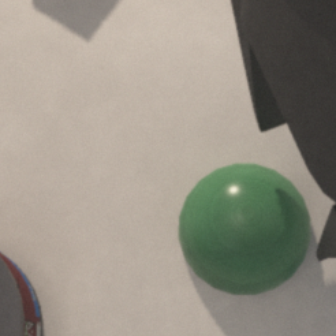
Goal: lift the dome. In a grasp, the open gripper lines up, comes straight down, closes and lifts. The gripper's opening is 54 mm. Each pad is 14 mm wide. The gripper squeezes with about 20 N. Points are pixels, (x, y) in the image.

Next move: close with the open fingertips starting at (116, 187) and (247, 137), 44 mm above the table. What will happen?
The fingers miss it, and close on air.
